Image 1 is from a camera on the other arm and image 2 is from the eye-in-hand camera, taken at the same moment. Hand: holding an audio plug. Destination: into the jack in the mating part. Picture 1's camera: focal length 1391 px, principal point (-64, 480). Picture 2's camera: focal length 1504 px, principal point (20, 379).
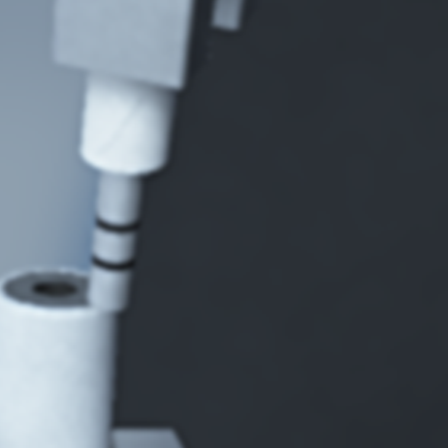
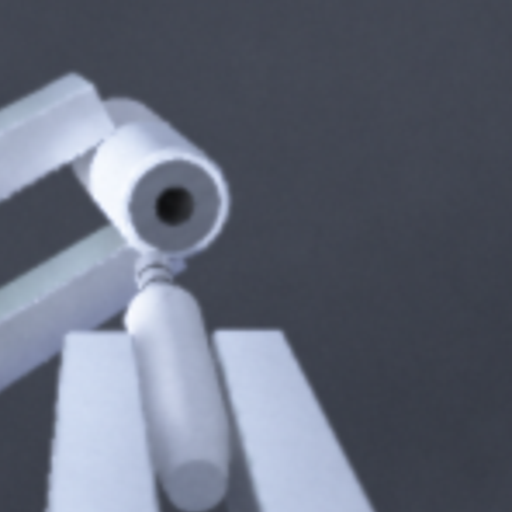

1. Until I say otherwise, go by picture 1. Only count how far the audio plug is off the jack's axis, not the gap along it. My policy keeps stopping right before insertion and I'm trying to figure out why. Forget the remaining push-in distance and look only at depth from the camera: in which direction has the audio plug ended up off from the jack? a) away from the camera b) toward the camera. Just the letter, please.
b
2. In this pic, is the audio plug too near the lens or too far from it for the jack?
Too near
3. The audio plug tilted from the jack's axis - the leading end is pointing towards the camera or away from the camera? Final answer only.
Away
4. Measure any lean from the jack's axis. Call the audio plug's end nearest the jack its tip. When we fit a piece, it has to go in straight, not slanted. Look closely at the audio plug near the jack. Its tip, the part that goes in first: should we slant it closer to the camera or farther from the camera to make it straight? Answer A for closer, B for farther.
A
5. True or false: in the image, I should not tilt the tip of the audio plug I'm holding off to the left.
True
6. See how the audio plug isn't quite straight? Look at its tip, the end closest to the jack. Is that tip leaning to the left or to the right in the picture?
Left
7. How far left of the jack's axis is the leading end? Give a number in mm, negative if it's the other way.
-4.7
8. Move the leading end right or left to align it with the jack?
Left
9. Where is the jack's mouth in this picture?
(55, 289)
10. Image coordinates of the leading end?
(108, 305)
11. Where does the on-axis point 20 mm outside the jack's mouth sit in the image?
(65, 59)
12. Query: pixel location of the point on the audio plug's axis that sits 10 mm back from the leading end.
(119, 198)
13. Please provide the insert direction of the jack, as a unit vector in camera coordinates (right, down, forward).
[0.00, 0.88, 0.47]
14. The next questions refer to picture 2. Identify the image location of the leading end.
(152, 264)
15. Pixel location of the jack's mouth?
(174, 205)
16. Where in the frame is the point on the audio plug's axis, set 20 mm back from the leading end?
(168, 346)
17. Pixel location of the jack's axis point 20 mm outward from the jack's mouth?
(227, 259)
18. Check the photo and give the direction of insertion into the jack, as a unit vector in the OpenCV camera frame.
[-0.14, -0.34, 0.93]
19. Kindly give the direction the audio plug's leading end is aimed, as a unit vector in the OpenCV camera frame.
[0.01, -0.43, 0.90]
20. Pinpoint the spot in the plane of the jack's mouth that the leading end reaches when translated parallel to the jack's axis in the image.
(151, 263)
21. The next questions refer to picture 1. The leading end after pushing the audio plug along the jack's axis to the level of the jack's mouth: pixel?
(107, 309)
